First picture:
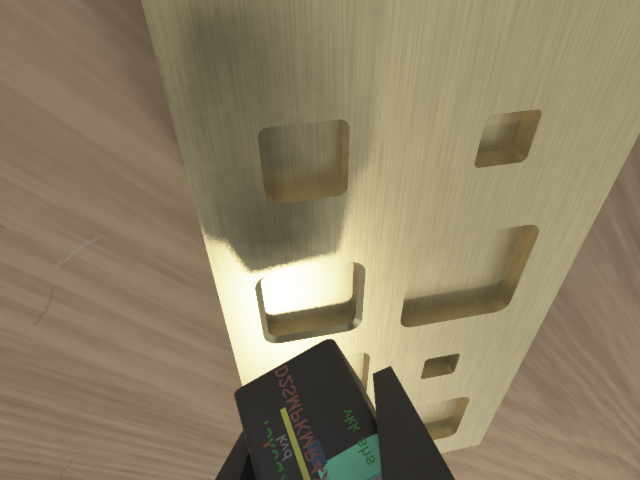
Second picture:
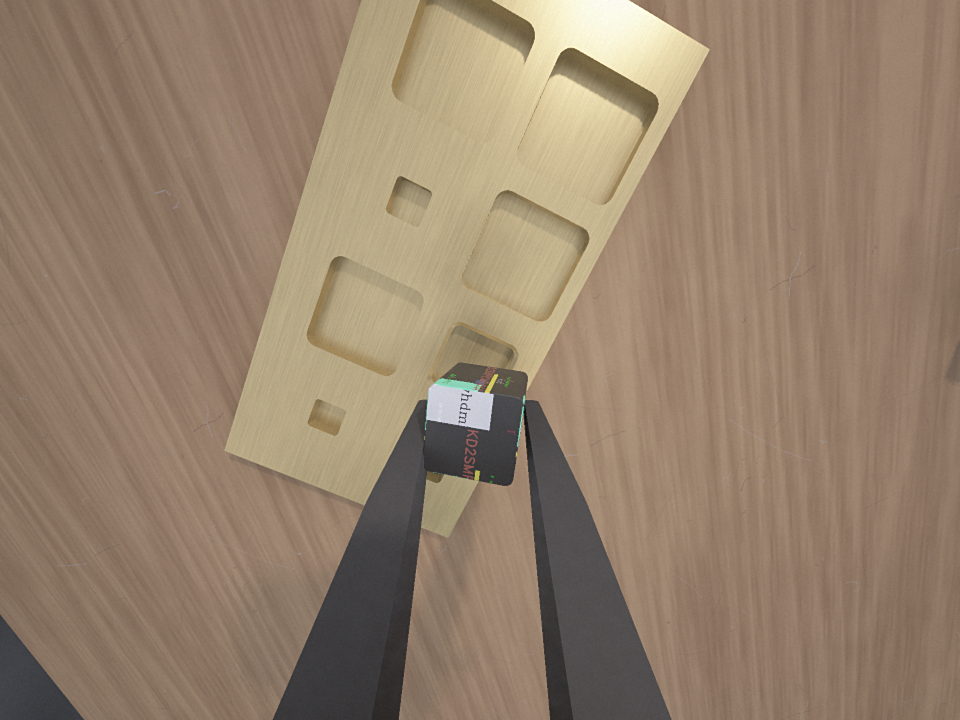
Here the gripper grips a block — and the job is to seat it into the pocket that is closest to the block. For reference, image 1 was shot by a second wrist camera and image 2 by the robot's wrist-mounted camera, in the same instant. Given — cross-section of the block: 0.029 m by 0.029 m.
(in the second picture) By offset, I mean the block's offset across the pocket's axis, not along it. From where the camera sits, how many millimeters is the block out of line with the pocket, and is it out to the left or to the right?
6.8 mm, to the right
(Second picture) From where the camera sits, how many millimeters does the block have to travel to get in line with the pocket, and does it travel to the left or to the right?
6.8 mm, to the left
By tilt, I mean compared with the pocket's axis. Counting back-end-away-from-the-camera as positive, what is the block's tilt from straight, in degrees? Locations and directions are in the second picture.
-4 degrees
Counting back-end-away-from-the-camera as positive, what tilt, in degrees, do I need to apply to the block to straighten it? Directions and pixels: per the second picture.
4 degrees
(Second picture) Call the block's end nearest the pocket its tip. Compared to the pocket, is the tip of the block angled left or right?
Right.
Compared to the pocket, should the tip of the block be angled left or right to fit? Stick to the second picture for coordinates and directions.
Left.
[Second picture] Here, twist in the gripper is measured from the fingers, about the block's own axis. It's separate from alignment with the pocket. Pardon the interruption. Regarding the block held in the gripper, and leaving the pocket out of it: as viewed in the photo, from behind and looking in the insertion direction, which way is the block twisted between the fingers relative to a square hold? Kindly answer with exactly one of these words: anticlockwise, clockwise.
clockwise
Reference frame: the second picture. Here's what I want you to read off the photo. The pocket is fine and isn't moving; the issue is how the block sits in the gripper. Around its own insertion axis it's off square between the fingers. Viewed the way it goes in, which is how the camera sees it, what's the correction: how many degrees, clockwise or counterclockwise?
6 degrees counterclockwise
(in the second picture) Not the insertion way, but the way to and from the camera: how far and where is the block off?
5.5 mm too far from the camera
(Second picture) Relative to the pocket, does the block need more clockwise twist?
Yes.
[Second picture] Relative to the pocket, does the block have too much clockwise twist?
No.
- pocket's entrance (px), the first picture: (312, 305)
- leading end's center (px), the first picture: (301, 386)
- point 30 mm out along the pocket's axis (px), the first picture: (332, 387)
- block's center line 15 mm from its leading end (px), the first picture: (321, 436)
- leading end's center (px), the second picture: (487, 402)
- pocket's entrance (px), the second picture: (472, 367)
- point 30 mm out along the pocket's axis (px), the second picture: (470, 389)
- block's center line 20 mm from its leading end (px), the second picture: (478, 420)
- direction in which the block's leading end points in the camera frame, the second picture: [0.17, -0.19, 0.97]
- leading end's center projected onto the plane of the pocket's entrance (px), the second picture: (486, 378)
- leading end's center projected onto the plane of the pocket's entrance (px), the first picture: (286, 305)
